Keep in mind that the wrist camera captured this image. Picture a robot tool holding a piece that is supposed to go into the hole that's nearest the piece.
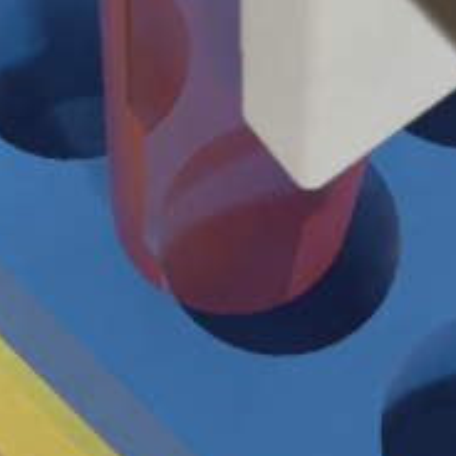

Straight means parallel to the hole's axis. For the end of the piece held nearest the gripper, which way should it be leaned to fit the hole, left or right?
left

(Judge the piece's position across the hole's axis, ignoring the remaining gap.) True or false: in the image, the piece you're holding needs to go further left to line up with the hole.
False
